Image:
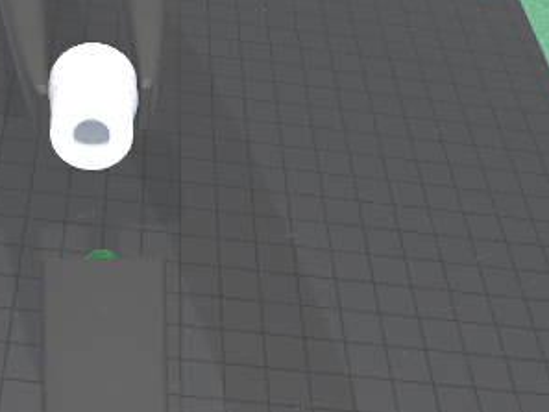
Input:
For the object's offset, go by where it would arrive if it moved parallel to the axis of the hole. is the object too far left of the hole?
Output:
no
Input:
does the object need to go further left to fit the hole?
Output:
yes
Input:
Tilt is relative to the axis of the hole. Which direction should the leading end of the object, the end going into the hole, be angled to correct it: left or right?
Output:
right
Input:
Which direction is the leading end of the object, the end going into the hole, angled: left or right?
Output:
left
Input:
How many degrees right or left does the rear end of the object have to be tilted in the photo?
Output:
2° left.
